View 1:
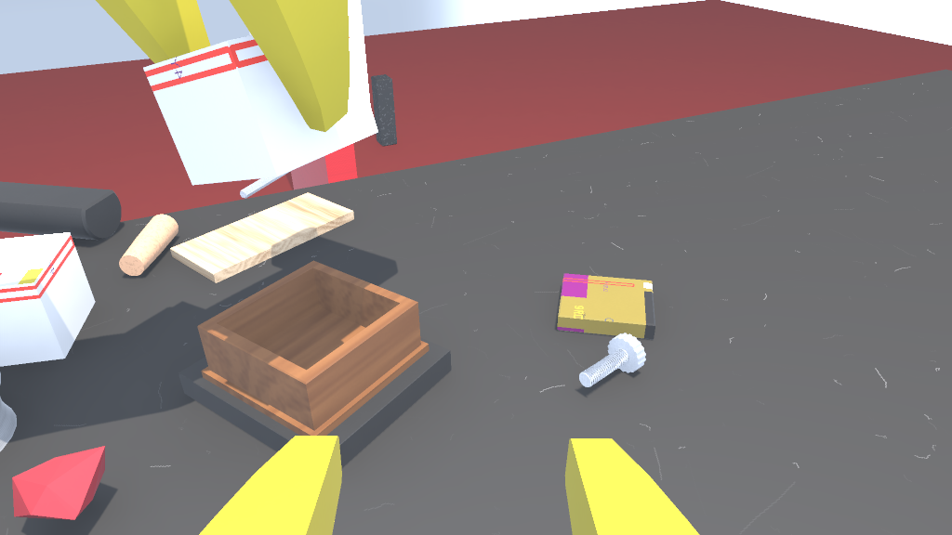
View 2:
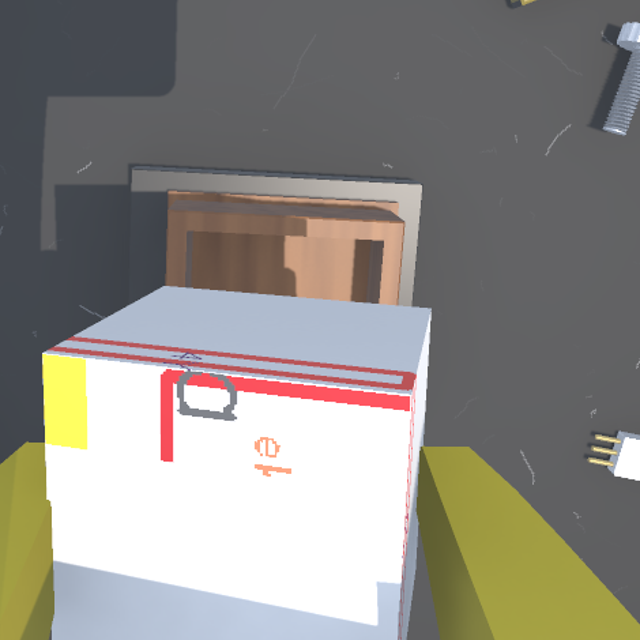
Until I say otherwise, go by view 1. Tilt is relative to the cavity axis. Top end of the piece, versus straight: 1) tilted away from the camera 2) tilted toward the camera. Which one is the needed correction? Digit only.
2

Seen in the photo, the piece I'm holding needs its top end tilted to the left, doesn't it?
No

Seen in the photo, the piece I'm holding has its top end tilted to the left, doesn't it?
Yes

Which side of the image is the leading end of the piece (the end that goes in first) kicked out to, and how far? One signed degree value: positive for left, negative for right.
-10.2°

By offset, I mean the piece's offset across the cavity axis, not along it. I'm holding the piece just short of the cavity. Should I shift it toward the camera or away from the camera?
I should shift it toward the camera.

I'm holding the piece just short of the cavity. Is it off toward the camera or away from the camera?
It's off away from the camera.

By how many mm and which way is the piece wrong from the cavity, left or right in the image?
0.8 mm right
